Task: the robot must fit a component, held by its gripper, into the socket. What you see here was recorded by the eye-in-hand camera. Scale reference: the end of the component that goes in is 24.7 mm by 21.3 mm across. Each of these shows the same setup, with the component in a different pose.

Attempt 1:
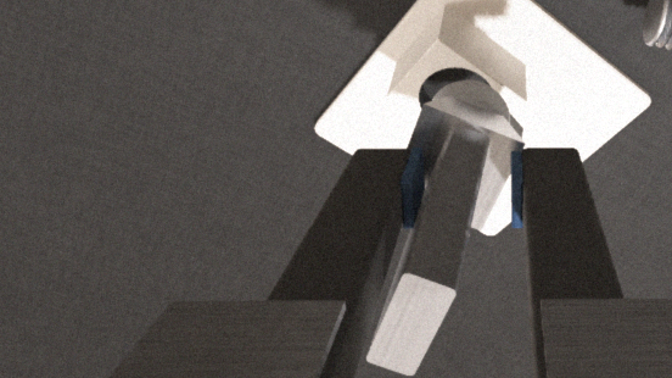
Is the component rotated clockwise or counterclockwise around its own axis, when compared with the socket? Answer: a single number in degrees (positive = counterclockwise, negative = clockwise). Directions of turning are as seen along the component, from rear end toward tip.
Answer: 19
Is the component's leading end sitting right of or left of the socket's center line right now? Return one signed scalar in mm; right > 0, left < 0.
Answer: 5
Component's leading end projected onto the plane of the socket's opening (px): (474, 84)

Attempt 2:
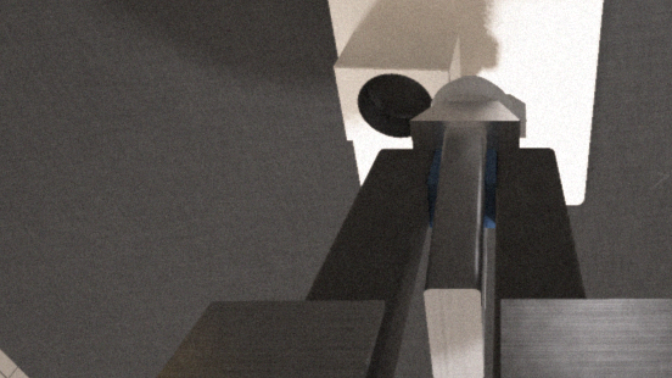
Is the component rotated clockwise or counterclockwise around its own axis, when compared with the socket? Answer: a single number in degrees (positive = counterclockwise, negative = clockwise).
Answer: 0
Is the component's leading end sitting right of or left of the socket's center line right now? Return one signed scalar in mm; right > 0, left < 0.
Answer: 20
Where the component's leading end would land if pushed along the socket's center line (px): (474, 88)

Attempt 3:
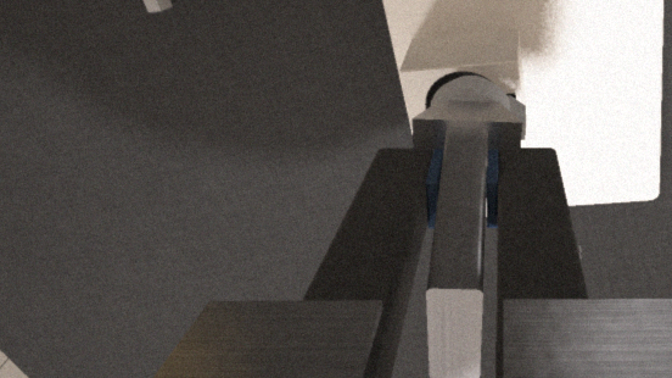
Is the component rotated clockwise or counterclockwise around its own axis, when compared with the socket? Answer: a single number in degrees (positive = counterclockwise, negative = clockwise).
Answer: -9
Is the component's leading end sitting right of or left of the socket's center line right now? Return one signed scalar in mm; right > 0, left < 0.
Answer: 2
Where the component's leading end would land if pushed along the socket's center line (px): (472, 94)

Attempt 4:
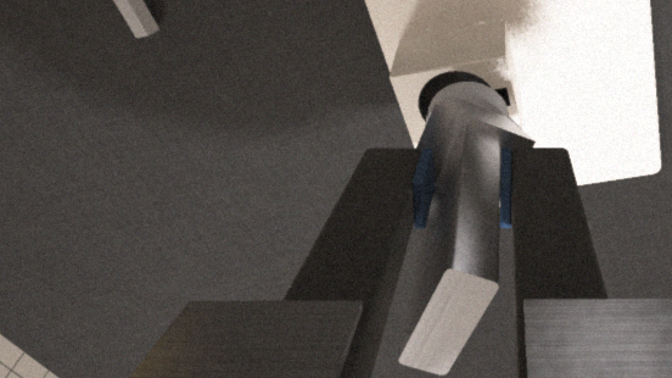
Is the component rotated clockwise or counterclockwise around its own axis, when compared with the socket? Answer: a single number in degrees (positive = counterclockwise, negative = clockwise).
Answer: -35
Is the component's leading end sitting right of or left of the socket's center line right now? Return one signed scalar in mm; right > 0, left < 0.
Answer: 3
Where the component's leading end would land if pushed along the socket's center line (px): (470, 98)

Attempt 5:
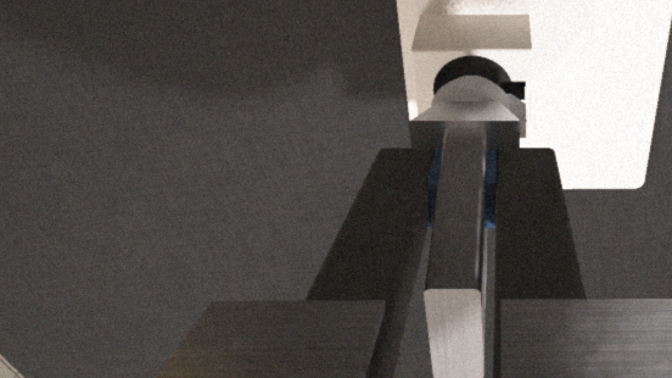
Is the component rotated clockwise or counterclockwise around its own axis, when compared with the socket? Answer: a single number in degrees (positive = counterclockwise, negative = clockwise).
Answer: 0
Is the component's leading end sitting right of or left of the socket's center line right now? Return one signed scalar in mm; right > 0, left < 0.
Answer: 0
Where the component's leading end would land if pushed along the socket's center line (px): (473, 90)

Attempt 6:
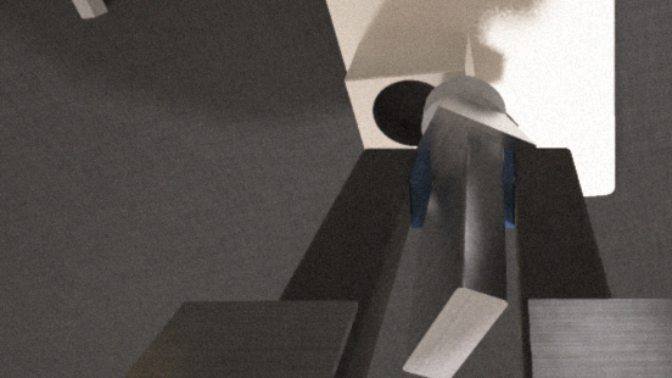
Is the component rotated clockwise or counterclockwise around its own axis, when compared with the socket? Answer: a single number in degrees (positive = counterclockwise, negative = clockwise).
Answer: -33
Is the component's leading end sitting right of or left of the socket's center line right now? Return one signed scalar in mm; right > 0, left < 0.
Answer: 13
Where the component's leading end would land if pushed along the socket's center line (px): (466, 99)

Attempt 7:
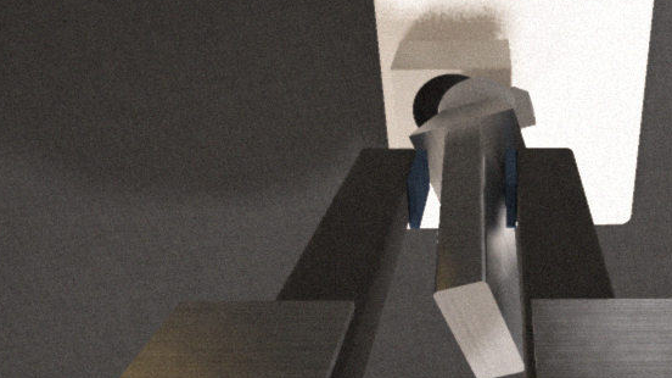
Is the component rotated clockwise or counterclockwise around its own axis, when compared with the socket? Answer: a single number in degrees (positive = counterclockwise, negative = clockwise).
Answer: 16
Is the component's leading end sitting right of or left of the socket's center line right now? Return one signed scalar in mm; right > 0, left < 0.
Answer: 7
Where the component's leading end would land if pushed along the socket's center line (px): (479, 100)

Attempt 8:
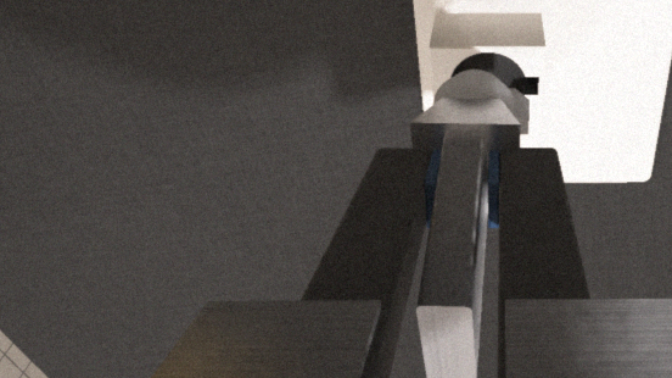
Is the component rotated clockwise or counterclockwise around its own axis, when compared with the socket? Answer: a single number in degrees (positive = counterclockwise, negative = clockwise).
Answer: 0
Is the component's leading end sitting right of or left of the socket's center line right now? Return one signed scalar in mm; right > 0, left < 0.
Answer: -3
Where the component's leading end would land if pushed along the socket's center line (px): (477, 73)
